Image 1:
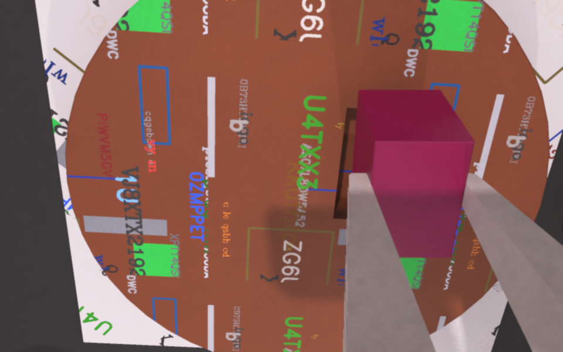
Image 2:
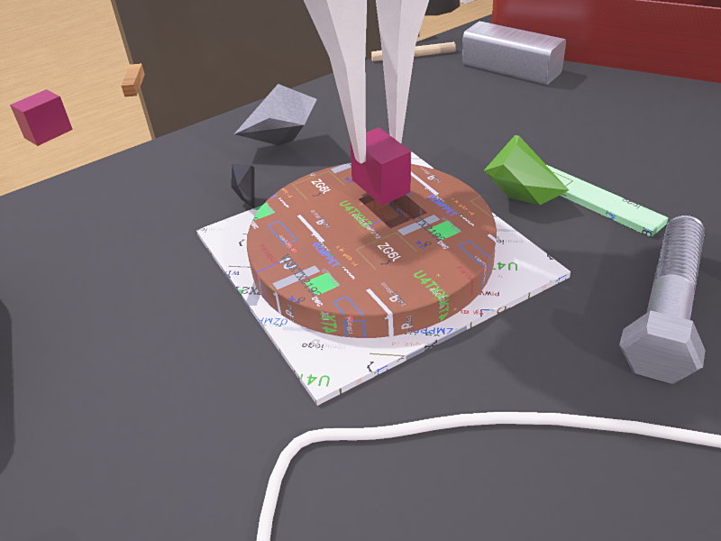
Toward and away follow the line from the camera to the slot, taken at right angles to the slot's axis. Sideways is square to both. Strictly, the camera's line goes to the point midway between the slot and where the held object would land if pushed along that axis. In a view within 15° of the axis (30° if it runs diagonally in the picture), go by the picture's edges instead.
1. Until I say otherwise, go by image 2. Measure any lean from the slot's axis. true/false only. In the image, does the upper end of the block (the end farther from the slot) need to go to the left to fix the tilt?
true

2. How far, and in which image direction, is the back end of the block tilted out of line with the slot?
2° to the right

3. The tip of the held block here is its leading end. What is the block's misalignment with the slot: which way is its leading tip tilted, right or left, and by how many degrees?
Left, 2 degrees

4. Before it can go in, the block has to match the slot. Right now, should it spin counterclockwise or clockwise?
clockwise

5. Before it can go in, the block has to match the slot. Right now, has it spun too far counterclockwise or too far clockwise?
counterclockwise

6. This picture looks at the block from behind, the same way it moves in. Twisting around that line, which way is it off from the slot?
Counterclockwise.

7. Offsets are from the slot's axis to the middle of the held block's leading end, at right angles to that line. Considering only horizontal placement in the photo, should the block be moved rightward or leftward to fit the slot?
It should be moved rightward.

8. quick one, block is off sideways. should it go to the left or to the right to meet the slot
to the right

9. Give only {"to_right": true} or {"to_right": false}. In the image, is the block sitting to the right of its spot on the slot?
{"to_right": false}

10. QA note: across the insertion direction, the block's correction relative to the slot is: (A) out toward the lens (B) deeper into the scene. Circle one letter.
A

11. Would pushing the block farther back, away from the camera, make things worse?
Yes

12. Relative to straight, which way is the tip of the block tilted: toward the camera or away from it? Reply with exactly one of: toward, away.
away

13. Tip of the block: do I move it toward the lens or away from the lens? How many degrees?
Toward the lens, 3°

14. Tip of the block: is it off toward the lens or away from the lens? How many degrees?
Away from the lens, 3°
